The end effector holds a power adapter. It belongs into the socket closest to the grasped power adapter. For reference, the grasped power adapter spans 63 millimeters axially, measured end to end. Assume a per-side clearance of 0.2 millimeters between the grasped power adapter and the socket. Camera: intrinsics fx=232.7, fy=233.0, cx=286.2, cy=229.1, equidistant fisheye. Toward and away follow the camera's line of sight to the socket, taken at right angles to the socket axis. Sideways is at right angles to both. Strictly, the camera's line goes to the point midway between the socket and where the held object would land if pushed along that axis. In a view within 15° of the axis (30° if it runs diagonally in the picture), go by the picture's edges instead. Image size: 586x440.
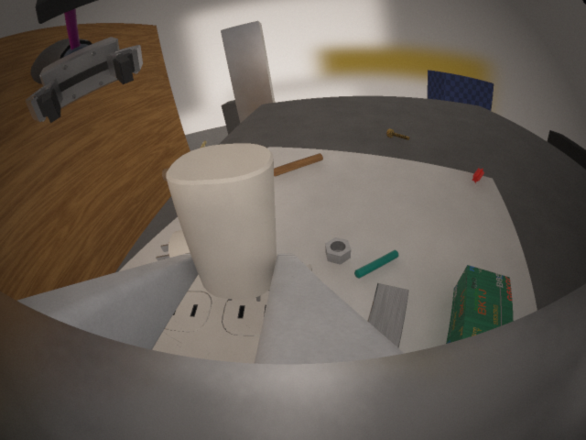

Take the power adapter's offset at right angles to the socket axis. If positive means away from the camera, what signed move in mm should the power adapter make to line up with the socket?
-3.3 mm
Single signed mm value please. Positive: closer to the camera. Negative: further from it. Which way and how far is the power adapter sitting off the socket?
-3.3
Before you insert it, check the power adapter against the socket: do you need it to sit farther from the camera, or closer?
Closer
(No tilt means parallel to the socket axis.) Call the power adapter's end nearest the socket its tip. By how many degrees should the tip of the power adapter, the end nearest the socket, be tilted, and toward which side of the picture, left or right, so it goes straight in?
8° to the right
